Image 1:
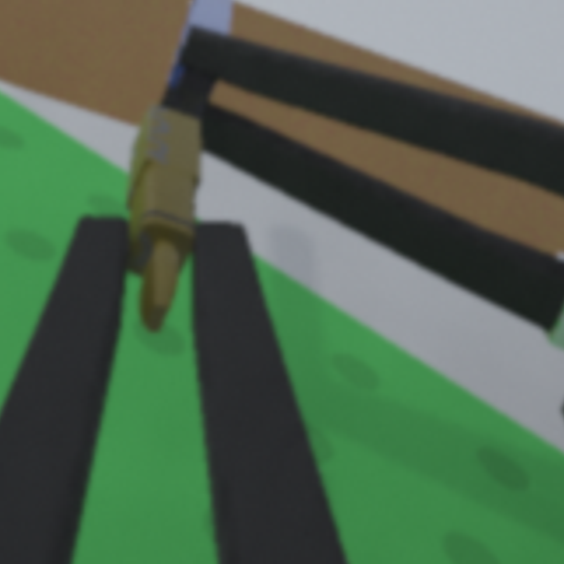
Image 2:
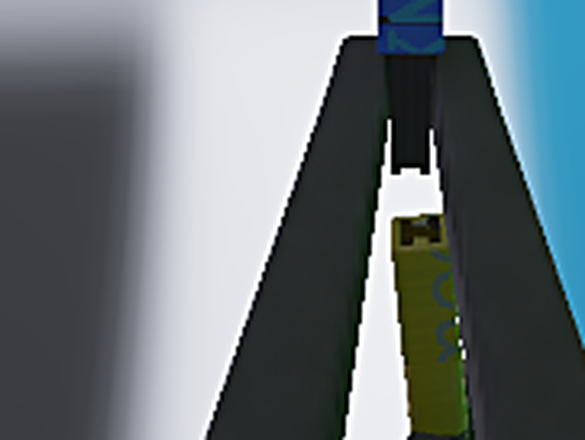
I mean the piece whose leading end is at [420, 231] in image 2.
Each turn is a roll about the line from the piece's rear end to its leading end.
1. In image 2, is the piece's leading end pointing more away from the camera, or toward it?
Toward

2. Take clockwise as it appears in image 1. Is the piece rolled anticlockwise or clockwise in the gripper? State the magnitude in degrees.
19 degrees clockwise
